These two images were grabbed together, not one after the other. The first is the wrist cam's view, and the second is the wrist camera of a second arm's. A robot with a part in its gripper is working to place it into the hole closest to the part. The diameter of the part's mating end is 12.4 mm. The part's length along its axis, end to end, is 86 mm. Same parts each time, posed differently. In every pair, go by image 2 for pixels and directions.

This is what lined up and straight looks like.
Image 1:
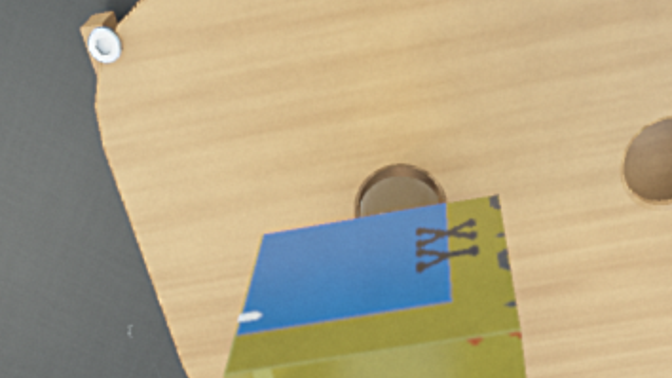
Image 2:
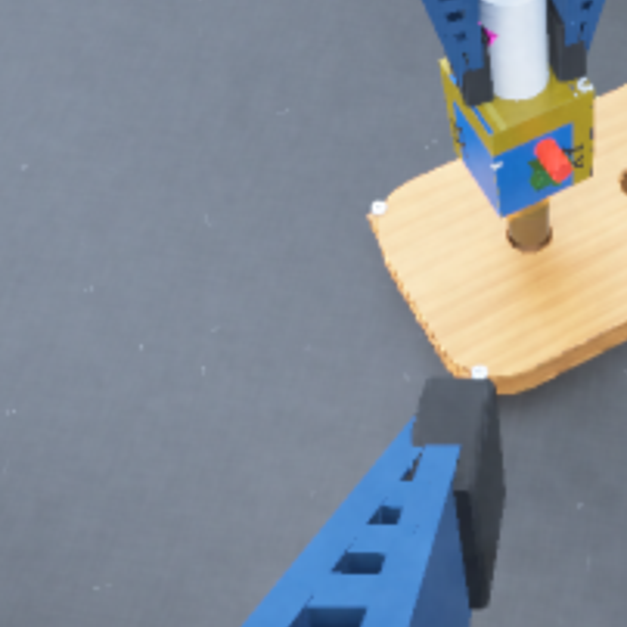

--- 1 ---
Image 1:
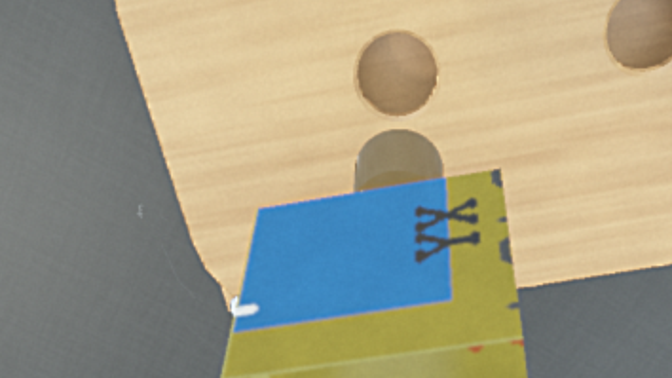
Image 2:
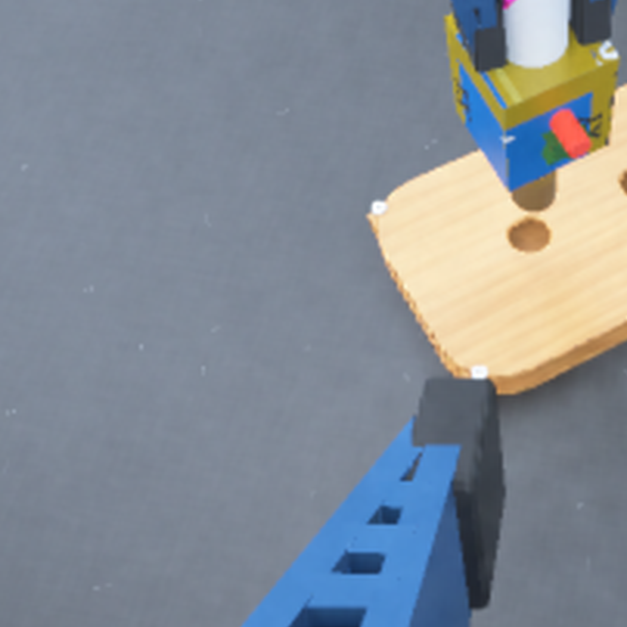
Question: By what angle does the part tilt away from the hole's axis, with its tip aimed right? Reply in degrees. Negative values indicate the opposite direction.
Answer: -1.9
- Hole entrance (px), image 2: [529, 233]
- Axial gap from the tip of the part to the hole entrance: 24.5 mm

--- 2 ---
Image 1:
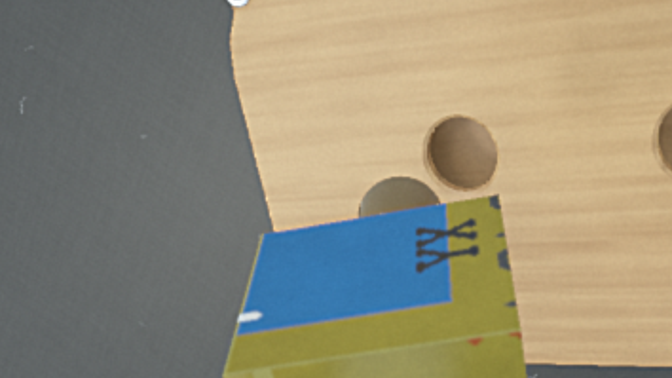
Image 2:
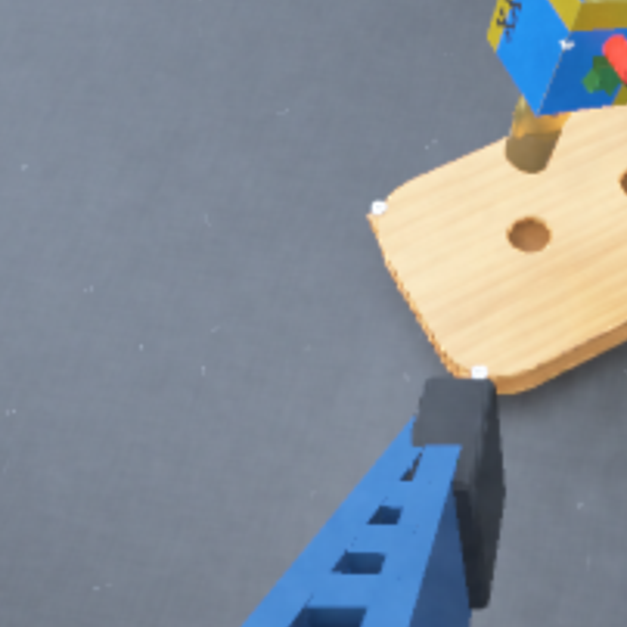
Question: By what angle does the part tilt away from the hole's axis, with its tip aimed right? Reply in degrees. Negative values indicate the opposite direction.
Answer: -20.1
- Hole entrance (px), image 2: [529, 233]
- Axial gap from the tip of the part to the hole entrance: 30.7 mm
